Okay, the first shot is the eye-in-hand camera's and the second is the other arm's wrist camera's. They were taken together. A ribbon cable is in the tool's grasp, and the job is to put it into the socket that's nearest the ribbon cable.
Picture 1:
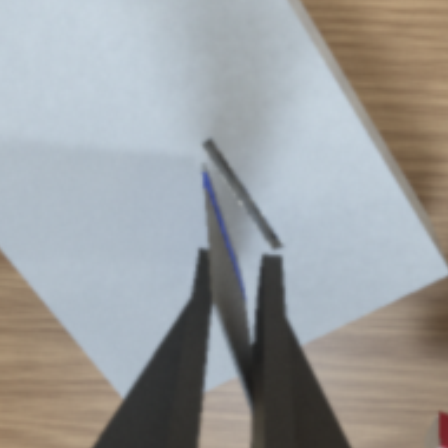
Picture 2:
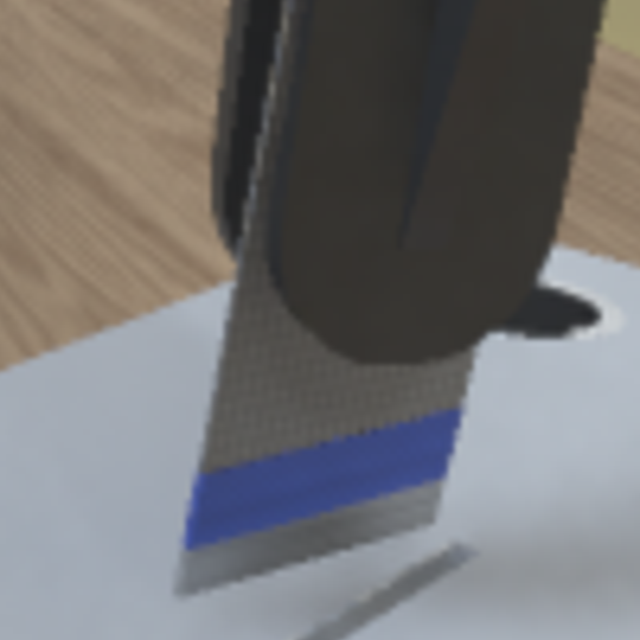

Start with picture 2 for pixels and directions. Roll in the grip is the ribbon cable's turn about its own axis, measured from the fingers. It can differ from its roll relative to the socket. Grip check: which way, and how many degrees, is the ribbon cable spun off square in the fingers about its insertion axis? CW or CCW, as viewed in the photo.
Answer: CCW 21.1°

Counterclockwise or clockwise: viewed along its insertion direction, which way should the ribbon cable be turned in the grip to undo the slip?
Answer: It should be turned clockwise in the grip.

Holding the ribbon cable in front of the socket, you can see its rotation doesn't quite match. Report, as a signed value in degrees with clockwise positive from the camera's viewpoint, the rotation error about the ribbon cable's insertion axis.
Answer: +15.5 degrees

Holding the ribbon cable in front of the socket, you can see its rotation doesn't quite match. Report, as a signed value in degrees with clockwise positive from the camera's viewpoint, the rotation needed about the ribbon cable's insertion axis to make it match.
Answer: -15.5 degrees

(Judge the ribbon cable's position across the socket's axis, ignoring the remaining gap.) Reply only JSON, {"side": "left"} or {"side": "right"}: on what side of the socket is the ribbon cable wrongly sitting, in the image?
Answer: {"side": "left"}

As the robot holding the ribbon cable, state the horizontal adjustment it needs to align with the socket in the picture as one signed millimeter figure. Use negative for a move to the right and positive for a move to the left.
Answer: -5 mm

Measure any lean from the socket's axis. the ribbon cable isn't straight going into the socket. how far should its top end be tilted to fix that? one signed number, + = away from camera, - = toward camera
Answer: +4.2°

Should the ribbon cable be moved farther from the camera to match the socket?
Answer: No

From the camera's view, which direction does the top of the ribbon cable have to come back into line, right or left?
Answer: Left

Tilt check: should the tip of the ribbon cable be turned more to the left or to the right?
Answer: right
